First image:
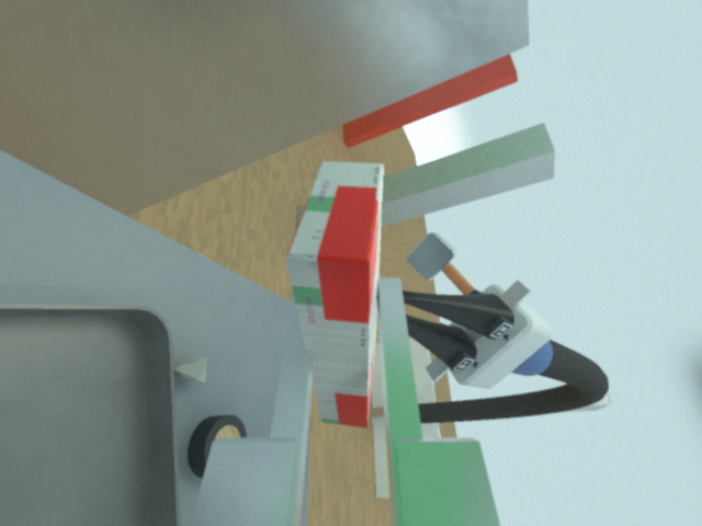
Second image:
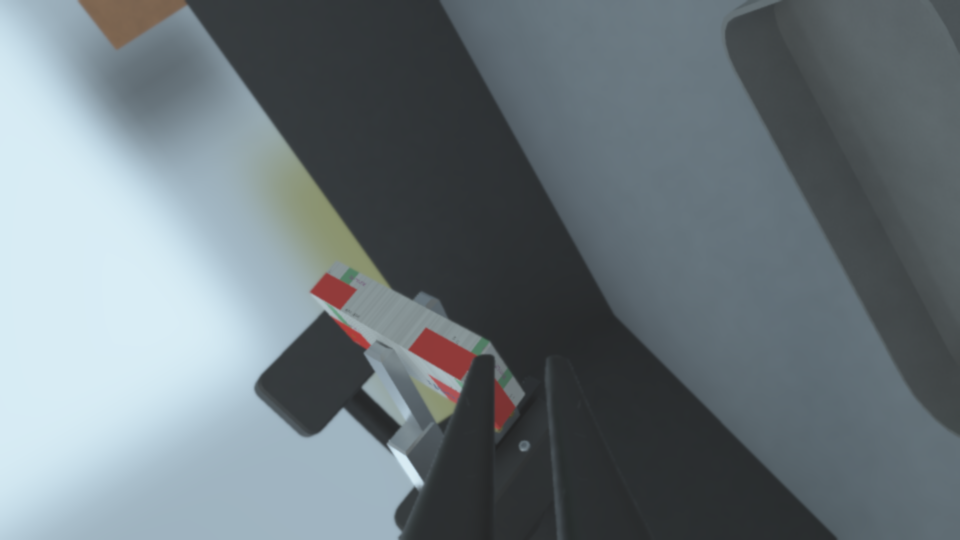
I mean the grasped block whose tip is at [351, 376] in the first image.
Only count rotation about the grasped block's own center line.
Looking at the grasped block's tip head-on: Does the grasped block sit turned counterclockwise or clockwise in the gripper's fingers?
counterclockwise

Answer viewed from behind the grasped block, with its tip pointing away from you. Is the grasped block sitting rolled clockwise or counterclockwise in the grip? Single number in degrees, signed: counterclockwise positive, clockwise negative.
-8

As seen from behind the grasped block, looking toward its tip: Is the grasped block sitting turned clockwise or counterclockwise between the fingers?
clockwise

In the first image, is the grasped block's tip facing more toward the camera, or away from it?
away

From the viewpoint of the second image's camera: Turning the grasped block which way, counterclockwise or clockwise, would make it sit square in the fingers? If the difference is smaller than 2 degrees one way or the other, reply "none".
clockwise
